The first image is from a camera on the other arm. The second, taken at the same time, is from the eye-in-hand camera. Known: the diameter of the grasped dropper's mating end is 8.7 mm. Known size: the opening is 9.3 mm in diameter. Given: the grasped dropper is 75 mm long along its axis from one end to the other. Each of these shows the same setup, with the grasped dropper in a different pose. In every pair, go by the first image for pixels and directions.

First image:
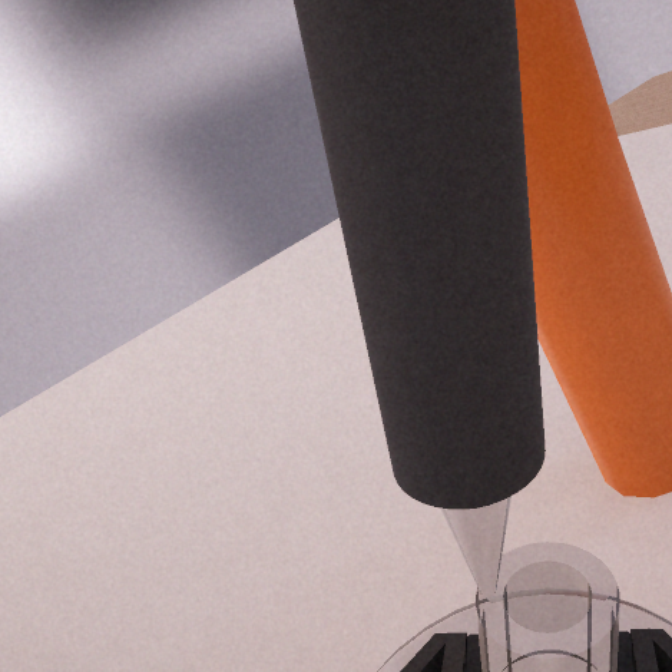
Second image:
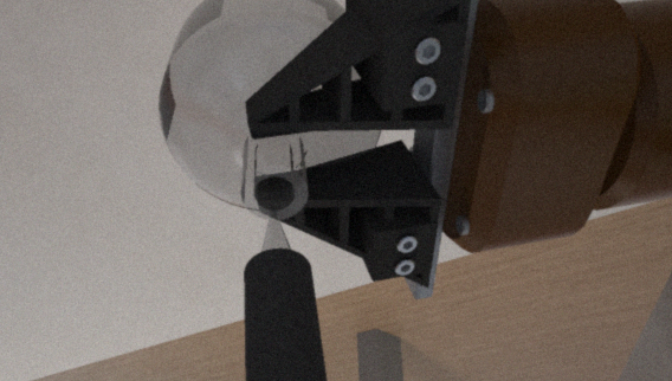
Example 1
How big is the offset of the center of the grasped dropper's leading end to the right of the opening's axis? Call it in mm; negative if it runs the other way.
-6.2
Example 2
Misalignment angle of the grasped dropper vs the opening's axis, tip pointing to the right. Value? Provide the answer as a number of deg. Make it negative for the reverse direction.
2
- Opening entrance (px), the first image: [547, 595]
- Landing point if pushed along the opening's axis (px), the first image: [488, 591]

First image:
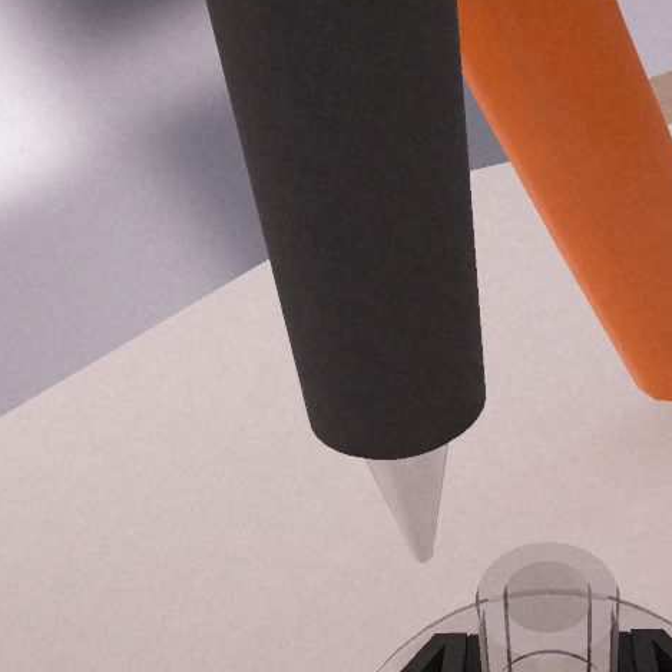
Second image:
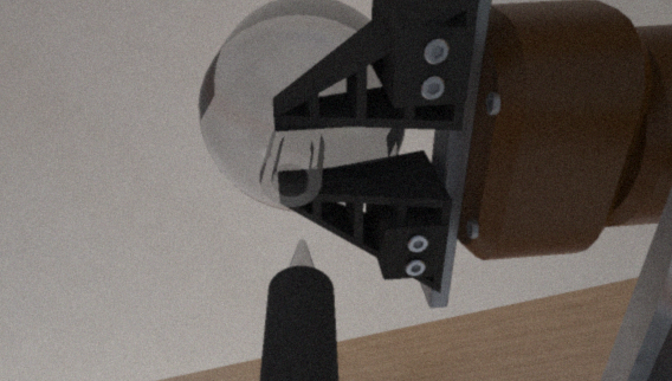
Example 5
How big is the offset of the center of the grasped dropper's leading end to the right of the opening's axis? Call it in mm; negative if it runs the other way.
-11.9
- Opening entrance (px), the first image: [547, 595]
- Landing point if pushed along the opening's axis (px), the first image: [432, 622]

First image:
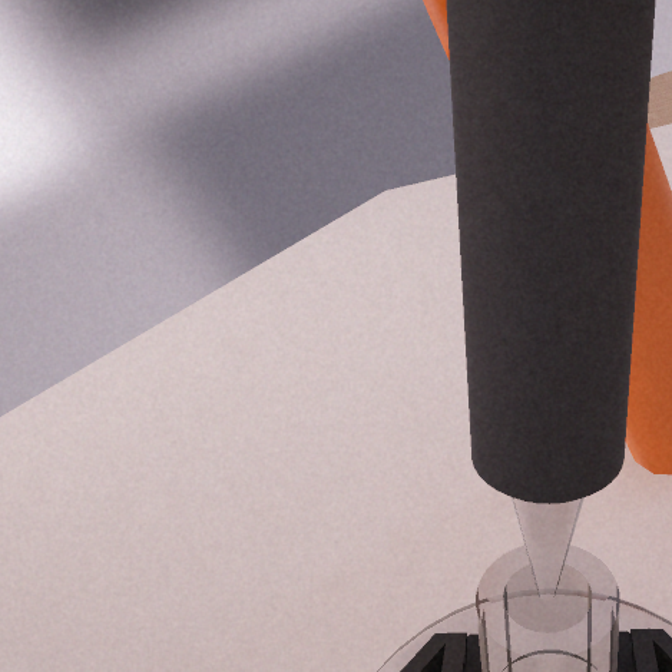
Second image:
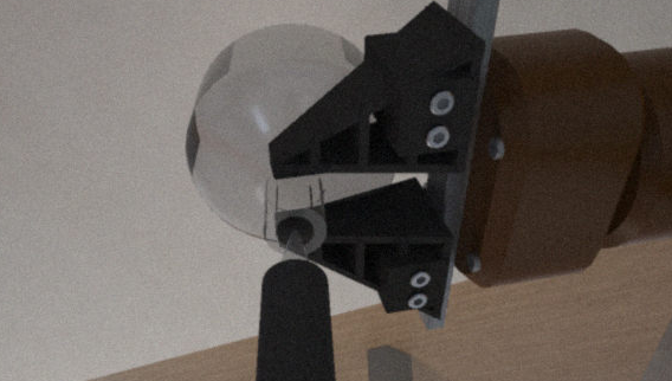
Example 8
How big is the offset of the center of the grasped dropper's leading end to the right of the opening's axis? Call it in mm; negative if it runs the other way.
-0.1
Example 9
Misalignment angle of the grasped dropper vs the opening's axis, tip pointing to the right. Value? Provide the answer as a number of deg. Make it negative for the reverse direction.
-1
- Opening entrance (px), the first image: [547, 595]
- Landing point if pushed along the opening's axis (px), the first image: [546, 594]

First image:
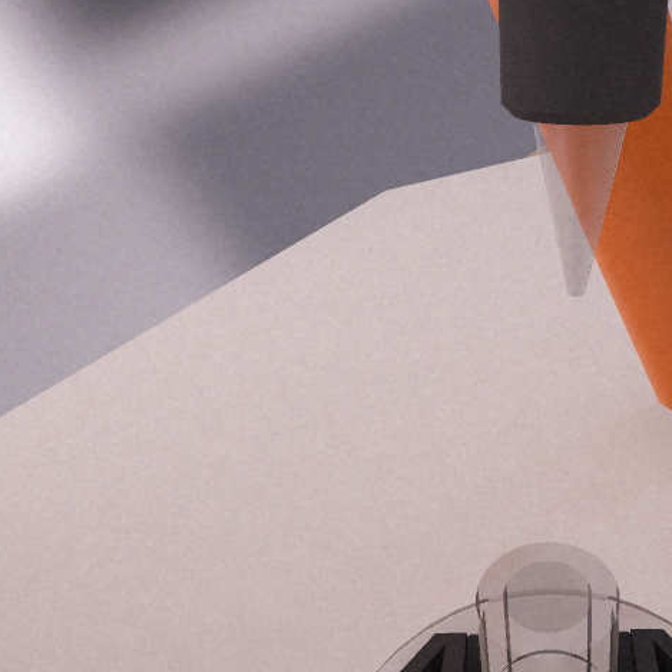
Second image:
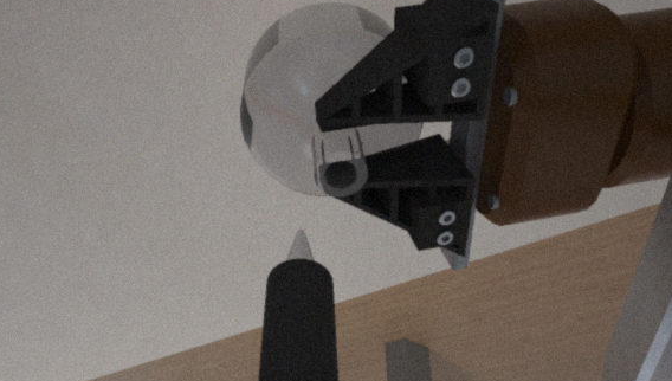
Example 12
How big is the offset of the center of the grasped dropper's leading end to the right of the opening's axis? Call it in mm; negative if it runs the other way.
3.2
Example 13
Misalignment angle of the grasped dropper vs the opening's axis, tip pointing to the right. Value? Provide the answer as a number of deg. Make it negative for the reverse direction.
-1
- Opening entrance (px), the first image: [547, 595]
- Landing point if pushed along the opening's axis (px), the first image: [575, 515]

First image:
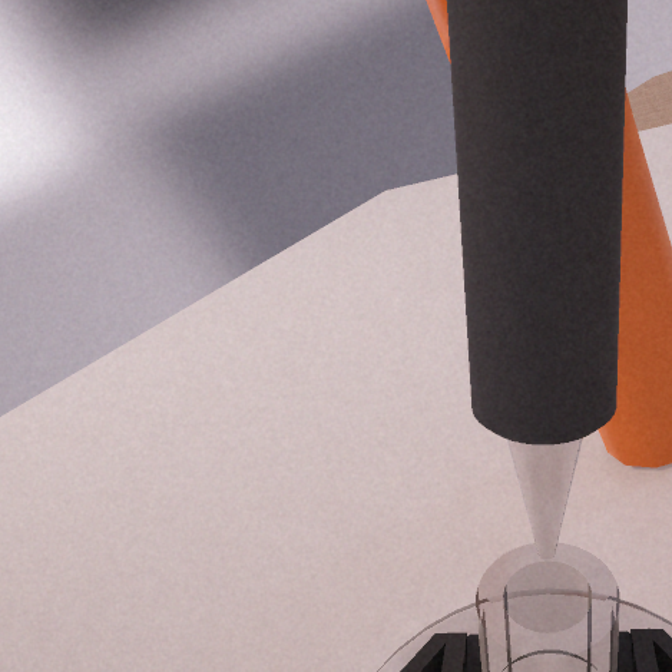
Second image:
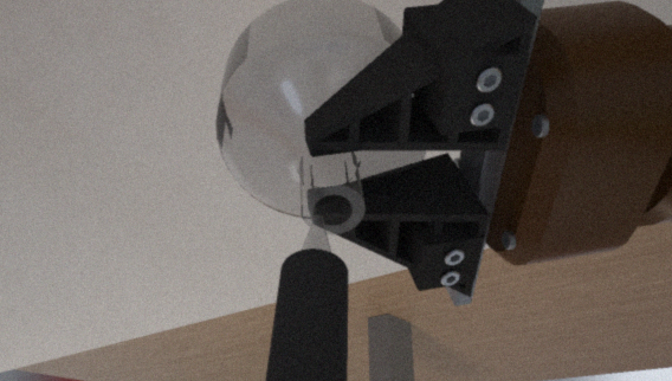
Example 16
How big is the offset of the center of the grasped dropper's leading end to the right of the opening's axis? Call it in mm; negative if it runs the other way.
0.0
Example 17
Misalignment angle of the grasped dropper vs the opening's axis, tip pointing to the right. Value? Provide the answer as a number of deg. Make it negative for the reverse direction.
0
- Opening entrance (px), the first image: [547, 595]
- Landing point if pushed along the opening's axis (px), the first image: [546, 569]

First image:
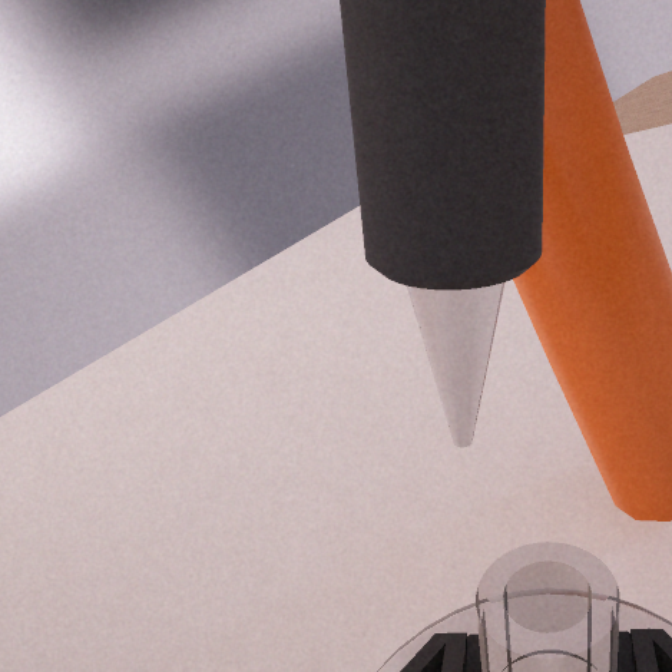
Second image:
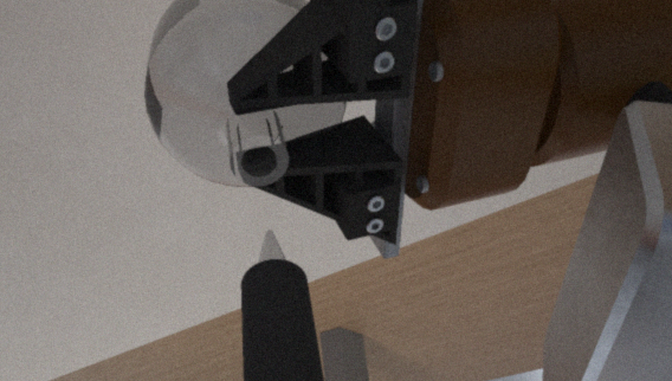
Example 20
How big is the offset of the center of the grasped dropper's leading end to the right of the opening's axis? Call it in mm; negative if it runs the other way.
-7.4
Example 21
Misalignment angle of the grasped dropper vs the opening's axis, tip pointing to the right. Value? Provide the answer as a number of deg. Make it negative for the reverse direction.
-2
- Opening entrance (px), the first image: [547, 595]
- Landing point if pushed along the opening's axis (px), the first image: [476, 595]
